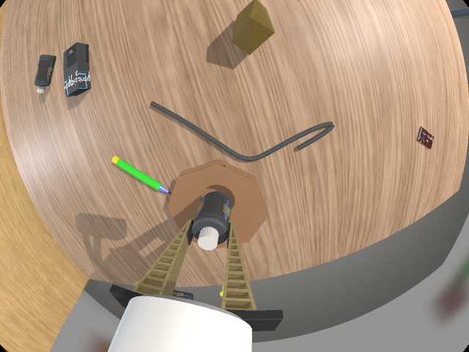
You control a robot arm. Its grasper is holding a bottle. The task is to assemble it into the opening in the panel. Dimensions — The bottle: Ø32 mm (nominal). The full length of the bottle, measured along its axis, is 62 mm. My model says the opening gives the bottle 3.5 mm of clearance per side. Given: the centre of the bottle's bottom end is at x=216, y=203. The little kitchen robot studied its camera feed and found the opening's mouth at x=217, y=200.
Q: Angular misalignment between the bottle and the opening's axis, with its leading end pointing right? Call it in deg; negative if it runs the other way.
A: -0.4
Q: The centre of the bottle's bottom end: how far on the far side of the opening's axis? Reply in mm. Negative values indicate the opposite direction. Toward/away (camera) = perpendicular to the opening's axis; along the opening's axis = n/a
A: -1.4
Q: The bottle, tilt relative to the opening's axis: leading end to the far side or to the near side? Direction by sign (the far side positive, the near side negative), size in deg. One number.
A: 0.4
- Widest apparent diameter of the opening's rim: 34 px
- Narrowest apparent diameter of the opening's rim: 29 px
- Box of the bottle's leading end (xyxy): [204, 192, 229, 214]
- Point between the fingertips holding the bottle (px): x=211, y=227
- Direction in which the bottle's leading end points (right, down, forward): [0.04, -0.39, 0.92]
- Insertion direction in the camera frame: [0.05, -0.40, 0.92]
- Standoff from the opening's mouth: 9.1 mm
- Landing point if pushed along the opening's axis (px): x=217, y=199
